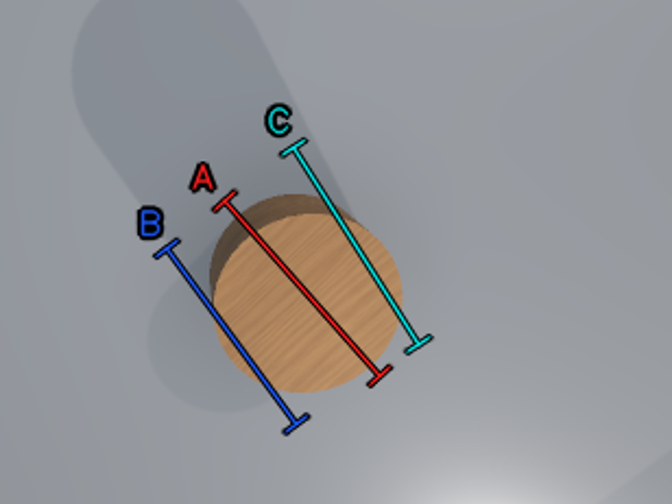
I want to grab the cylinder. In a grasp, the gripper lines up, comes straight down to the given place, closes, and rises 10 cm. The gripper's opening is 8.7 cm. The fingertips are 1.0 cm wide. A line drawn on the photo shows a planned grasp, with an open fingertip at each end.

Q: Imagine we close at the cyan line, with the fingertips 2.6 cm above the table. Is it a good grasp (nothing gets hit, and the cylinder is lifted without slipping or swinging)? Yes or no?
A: No
